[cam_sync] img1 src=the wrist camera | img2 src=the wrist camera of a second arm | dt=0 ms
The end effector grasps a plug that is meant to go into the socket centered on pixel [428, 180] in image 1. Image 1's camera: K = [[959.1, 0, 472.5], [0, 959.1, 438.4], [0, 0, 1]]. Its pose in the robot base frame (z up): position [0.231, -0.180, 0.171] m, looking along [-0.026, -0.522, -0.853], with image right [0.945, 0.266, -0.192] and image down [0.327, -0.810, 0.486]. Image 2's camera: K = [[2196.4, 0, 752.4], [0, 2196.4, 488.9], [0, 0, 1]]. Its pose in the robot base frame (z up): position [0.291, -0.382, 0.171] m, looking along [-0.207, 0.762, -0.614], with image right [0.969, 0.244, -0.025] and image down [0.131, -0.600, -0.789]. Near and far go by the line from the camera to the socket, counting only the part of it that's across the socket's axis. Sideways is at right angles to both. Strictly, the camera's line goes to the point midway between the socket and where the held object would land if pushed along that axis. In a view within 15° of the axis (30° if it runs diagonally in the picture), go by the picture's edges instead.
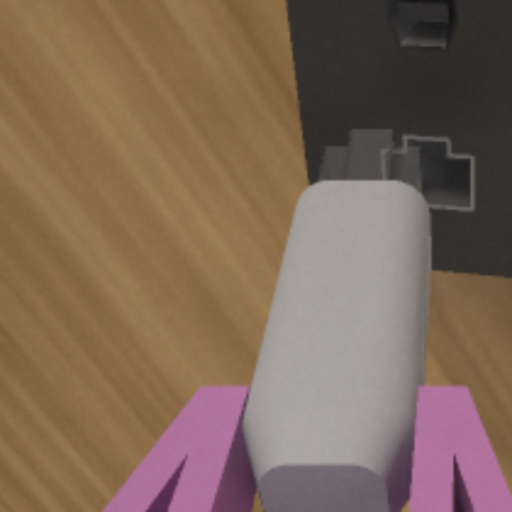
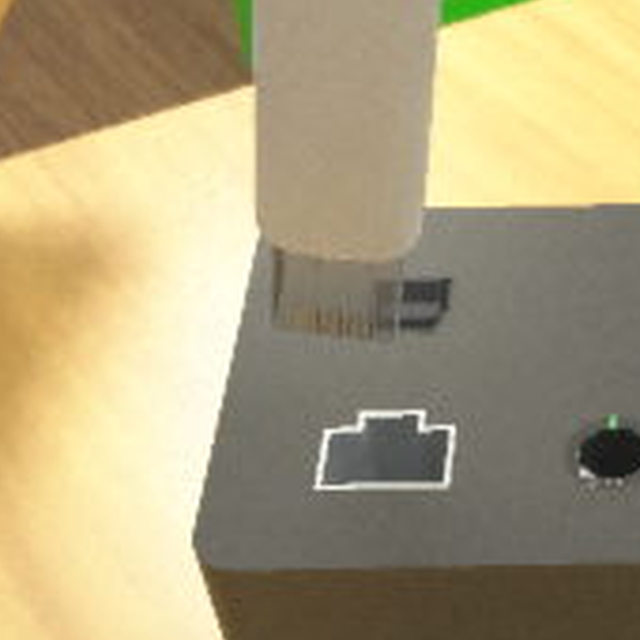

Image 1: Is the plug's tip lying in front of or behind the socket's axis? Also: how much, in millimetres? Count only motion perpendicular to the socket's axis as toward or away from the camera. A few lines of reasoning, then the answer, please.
Image 1: tip at [375, 169], socket at [428, 180]
Image 2: tip at [338, 312], socket at [386, 457]
Let g be the gap along the axis, d the offset away from image 1's camera, and s the offset to the right in image 1
s ≈ -6.7 mm
In image 1 it looks 2.1 mm out along the axis: 0.47 g + 0.88 d + 0.04 s = 2.1
In image 2 it looks 14.8 mm out along the axis: 0.7 g - 0.5 d - 0.52 s = 14.8
Solving: g = 13.1 mm, d = -4.3 mm
Final answer: in front, 4.3 mm
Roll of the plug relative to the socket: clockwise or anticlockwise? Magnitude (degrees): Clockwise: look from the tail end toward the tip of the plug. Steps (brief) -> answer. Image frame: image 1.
Across its tip, its midline runs from [329, 169] to [421, 169]
Matched to the socket, that would run from [329, 169] to [421, 168]
So it's rolled about 1° clockwise
Final answer: clockwise, 1°
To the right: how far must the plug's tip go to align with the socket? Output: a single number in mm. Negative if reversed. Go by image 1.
6.7
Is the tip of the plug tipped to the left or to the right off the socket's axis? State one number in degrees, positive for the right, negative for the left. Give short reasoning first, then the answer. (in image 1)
Tip at [375, 169]
50 mm back along its center line: [334, 449]
If it were straight, that would be at [219, 410]
The difference has a component of 118.8 px to the right
At about 11.58 px/mm, that's 118.8 / 11.58 = 10.3 mm
Its tail end leans asin(10.3 / 50) = 12° that way, so its tip points to the left
Final answer: -12
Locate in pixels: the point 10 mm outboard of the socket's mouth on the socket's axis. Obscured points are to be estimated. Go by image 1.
[410, 212]
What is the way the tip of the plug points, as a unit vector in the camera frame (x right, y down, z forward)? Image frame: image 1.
[0.00, -0.70, 0.72]
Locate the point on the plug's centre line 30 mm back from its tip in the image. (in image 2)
[345, 83]
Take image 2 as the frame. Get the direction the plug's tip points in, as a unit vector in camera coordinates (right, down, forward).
[-0.17, 0.60, 0.78]
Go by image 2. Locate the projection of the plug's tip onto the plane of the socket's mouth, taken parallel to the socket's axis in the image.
[359, 406]
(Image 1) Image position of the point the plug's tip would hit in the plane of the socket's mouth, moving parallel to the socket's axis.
[401, 128]
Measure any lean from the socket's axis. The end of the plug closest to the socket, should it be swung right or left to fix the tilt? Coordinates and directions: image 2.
It should be swung right.
